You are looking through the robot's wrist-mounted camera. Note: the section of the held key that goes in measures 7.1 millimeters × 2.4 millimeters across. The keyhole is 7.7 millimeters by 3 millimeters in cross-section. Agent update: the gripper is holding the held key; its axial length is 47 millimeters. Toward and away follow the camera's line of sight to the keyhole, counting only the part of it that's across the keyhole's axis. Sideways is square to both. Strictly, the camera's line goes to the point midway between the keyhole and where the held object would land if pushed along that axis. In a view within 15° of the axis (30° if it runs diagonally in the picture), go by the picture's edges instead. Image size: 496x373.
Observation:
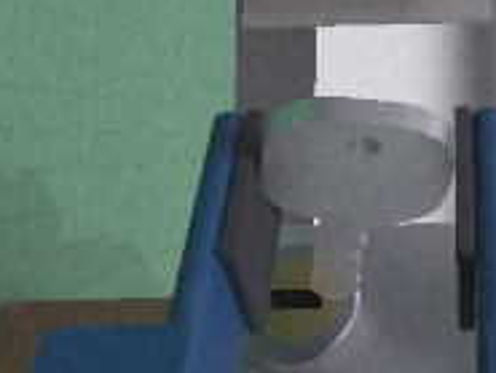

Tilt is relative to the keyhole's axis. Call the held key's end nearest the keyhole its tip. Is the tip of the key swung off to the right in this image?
No.
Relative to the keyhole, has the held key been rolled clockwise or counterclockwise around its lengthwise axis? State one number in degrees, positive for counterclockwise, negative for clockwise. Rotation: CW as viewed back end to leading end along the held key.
-1
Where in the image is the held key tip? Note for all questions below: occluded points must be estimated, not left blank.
(333, 291)
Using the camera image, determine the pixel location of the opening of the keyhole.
(296, 299)
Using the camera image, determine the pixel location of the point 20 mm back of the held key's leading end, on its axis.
(345, 227)
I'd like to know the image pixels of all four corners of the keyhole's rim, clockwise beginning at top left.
(271, 290), (323, 288), (321, 308), (269, 309)
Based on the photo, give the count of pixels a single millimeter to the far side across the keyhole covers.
6.3
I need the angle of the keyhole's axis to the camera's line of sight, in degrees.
25
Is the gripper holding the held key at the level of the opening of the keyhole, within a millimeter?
yes
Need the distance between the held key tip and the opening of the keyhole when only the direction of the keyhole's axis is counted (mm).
0
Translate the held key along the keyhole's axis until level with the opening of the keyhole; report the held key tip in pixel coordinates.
(333, 292)
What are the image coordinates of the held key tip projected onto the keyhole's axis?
(295, 298)
